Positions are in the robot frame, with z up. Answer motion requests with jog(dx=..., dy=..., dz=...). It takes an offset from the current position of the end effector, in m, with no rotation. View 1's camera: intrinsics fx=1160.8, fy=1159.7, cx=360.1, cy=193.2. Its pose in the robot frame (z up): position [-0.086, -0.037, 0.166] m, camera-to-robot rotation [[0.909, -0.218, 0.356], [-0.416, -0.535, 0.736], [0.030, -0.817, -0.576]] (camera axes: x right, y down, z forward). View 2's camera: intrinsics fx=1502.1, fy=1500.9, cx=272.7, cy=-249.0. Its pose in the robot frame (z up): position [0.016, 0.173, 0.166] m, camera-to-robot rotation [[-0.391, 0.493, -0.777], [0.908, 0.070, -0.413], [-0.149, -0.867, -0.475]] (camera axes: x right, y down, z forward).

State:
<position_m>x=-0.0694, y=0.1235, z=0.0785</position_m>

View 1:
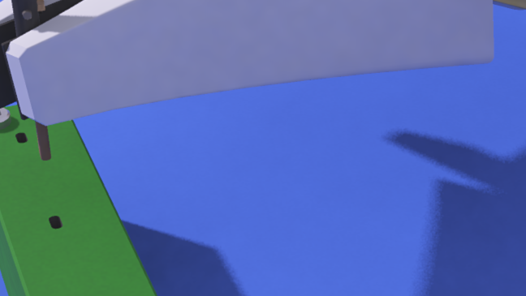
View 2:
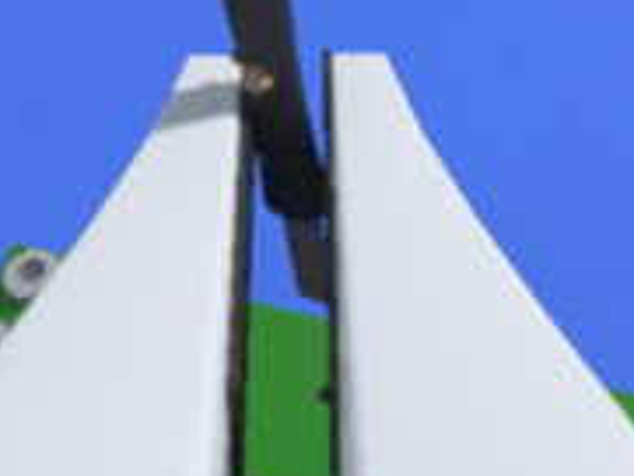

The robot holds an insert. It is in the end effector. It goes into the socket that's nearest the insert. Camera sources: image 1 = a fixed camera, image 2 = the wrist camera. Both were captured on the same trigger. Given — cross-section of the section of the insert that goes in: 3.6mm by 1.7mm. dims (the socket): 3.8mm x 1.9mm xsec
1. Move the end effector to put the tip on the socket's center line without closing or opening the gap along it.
jog(dx=0.0000, dy=0.0000, dz=0.0000)
